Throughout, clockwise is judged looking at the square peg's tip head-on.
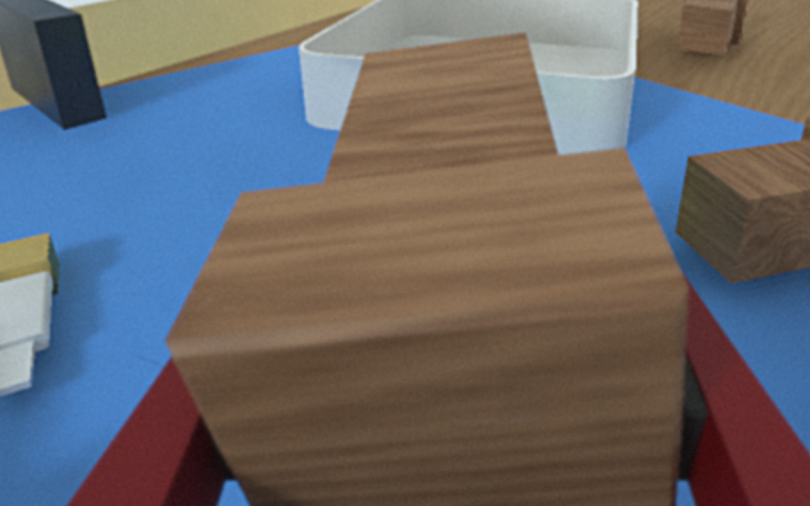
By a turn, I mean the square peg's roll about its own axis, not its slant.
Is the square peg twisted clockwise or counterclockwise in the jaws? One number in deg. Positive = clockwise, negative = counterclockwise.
8
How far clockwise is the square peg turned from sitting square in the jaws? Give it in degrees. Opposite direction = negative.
8
